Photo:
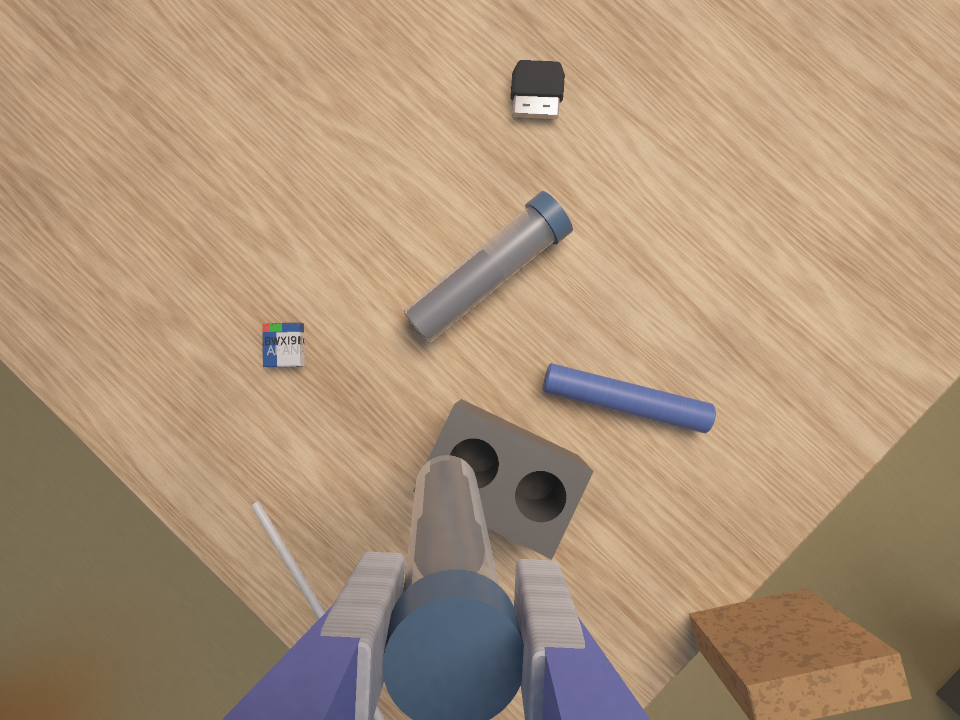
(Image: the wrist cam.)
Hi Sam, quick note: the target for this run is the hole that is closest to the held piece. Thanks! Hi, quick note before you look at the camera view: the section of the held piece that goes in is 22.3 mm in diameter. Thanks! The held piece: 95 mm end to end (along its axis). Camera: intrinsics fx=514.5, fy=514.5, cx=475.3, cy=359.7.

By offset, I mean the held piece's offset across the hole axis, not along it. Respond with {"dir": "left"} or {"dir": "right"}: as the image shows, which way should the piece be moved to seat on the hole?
{"dir": "right"}

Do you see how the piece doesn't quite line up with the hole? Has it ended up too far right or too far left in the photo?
It's ended up too far left.

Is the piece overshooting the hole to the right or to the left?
left

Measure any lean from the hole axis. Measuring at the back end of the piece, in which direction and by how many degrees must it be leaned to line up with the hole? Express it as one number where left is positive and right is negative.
+7°

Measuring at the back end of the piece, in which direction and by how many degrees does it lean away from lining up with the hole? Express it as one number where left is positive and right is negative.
-7°

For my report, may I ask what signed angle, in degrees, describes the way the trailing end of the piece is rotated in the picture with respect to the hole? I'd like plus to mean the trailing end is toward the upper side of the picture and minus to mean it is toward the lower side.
-8°
